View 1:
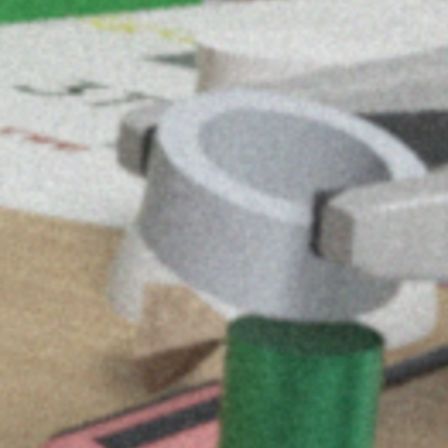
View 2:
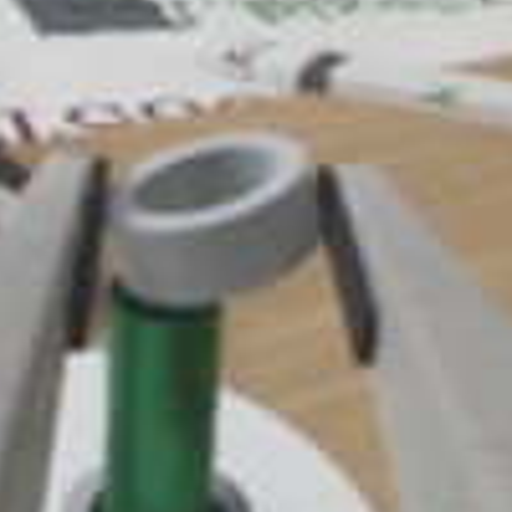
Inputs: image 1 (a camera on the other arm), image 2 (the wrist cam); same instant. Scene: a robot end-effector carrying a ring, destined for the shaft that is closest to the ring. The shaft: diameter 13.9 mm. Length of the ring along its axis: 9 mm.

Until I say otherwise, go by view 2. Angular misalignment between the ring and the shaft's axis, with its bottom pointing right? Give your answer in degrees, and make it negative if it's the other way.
17
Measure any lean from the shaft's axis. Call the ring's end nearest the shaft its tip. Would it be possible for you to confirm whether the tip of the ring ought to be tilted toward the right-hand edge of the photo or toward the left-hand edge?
It ought to be tilted toward the left-hand edge.
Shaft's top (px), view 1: x=305, y=332
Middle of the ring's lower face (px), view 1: x=269, y=248
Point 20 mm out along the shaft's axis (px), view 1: x=326, y=102
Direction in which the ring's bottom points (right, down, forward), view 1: [-0.21, 0.83, 0.52]
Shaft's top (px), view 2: x=166, y=292
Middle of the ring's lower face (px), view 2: x=223, y=250
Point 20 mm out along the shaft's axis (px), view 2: x=172, y=132
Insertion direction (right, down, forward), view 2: [-0.03, 0.97, 0.25]
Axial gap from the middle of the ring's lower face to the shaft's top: 0.6 cm
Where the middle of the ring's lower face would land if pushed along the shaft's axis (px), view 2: x=221, y=295
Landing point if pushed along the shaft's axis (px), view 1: x=264, y=311
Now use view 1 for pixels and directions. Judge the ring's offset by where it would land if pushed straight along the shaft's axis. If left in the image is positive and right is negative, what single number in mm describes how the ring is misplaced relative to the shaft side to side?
+4 mm
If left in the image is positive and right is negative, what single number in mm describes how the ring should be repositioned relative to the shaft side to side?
-4 mm
